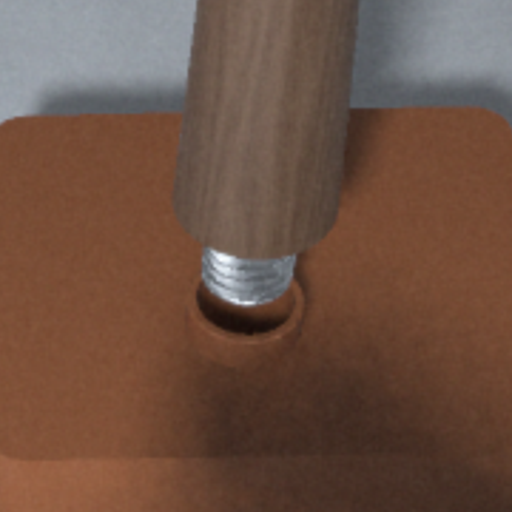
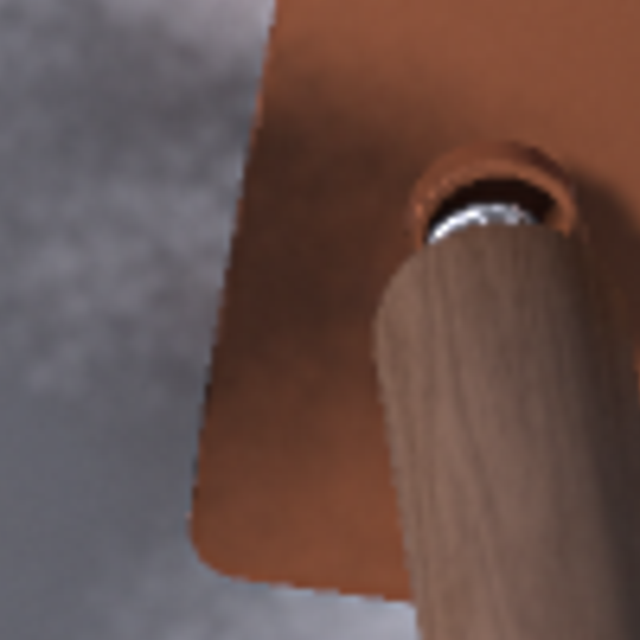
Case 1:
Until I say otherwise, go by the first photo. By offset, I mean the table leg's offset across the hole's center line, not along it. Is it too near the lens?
Yes

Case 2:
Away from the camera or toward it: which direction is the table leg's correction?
Away from the camera.
